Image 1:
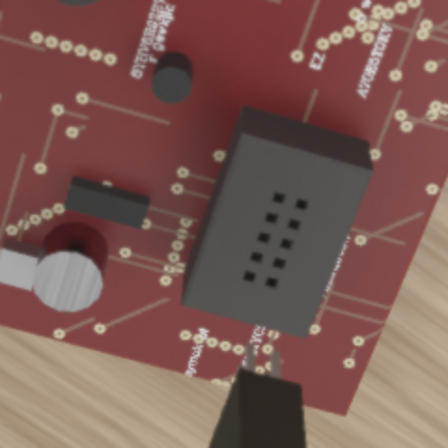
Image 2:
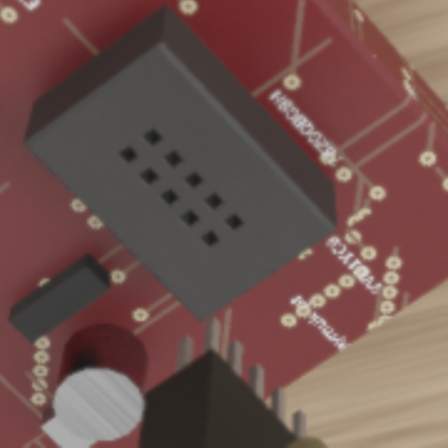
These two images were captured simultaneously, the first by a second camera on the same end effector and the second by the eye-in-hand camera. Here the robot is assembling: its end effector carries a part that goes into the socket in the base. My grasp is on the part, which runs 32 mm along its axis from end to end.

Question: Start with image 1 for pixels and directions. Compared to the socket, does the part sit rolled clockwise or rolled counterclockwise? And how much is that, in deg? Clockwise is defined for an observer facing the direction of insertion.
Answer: Clockwise, 0.6°

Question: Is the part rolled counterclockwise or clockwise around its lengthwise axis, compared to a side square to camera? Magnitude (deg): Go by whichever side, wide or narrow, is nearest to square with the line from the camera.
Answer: Clockwise, 19.3°

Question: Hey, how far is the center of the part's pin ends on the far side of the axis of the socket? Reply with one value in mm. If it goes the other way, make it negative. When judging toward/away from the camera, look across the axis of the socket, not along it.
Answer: 8.1
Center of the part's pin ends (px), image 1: [245, 392]
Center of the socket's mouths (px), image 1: [275, 241]
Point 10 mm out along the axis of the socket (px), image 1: [276, 298]
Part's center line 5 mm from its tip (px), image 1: [246, 426]
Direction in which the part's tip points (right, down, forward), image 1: [-0.03, -0.30, 0.95]
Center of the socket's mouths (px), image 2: [181, 189]
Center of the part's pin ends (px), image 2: [243, 378]
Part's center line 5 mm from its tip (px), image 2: [241, 424]
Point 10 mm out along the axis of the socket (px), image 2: [174, 266]
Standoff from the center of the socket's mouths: 13.9 mm
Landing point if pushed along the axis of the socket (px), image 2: [245, 262]
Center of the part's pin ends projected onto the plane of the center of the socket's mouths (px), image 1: [247, 305]

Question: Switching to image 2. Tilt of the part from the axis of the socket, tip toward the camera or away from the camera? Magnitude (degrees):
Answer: Away, 2.1°
